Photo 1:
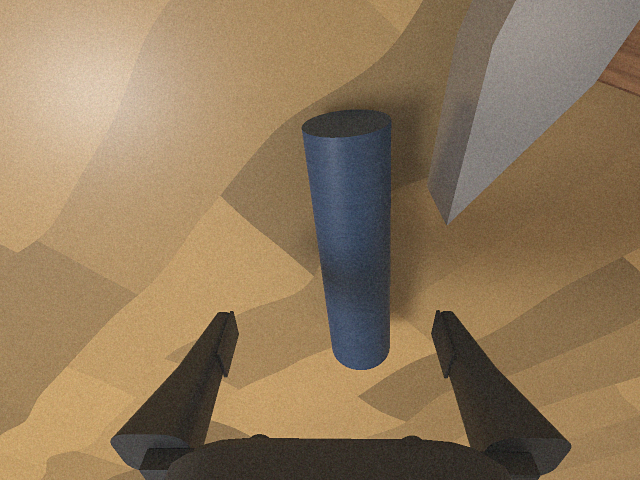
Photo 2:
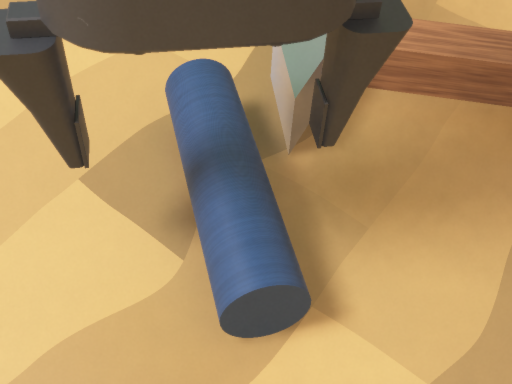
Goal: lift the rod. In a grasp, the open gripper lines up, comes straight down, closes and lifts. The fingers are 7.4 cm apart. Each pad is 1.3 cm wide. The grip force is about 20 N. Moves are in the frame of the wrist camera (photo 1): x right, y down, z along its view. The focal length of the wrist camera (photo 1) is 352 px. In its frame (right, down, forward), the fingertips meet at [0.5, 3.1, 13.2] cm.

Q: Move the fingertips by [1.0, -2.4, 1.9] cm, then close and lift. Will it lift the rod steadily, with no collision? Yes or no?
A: Yes
